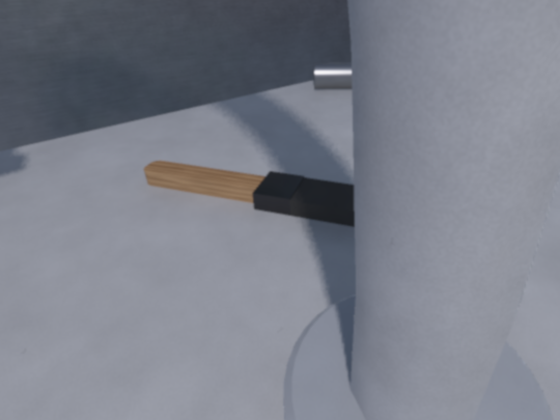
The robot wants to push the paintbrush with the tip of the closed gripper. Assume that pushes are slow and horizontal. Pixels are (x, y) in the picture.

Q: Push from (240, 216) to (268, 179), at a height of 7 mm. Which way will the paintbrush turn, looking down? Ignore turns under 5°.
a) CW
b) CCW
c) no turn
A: b
